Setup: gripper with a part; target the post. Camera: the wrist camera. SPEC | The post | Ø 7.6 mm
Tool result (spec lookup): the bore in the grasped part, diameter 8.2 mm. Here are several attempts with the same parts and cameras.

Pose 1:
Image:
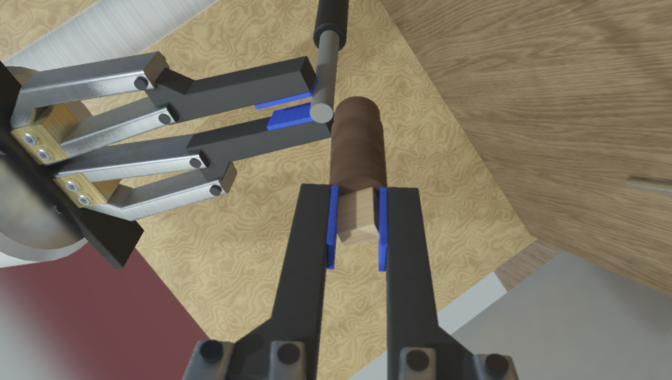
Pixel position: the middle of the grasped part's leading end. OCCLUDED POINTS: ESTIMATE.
(357, 115)

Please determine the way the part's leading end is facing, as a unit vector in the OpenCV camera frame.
[0.02, -0.66, 0.75]

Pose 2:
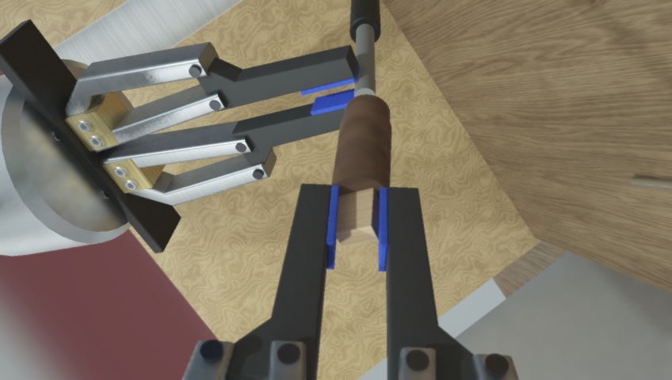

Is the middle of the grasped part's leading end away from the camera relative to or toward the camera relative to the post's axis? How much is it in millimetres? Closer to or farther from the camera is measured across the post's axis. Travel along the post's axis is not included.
toward, 4.6 mm

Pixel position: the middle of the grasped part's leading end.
(367, 113)

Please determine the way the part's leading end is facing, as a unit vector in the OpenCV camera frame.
[0.09, -0.68, 0.73]
